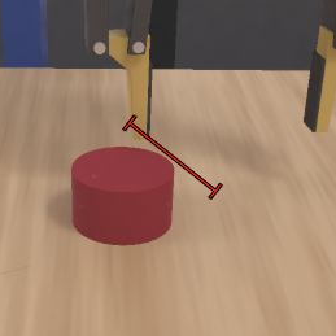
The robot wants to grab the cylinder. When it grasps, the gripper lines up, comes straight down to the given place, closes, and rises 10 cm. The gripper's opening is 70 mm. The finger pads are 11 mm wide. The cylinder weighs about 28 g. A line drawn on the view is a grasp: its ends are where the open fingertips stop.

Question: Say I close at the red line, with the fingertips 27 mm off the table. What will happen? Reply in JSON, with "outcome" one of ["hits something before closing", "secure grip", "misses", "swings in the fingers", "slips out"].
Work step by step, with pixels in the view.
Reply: Open fingertips: [129, 123] and [215, 191]
Way in: clear.
Between the pads: nothing. They close 4 mm short of it.
Answer: {"outcome": "misses"}
